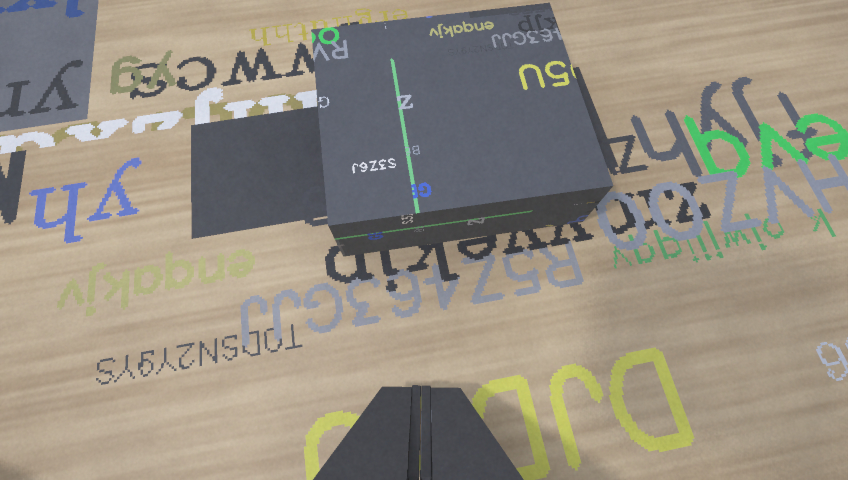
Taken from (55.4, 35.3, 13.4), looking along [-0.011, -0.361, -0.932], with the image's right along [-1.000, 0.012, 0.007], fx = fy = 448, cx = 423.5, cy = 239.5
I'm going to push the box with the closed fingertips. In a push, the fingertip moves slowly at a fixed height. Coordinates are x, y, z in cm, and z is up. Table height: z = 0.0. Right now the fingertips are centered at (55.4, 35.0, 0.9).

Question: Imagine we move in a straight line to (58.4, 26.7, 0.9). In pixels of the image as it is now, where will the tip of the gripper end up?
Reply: (327, 135)

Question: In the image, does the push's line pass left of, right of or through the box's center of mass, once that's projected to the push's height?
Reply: Left of it

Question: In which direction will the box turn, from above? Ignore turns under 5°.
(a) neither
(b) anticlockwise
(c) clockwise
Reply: c

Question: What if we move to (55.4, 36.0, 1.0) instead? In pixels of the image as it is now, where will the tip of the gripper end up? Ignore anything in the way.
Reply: (421, 441)

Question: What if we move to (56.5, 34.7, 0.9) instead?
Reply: (377, 390)
